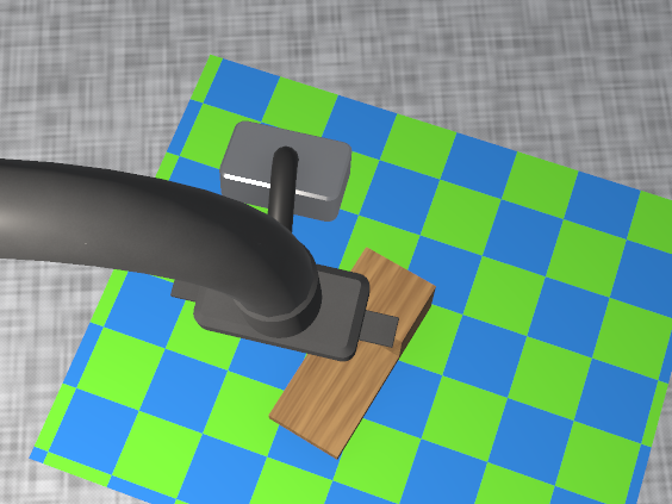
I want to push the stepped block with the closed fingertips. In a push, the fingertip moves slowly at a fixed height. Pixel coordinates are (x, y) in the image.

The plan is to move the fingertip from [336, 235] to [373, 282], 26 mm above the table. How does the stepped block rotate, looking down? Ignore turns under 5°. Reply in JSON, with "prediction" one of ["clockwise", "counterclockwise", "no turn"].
{"prediction": "clockwise"}
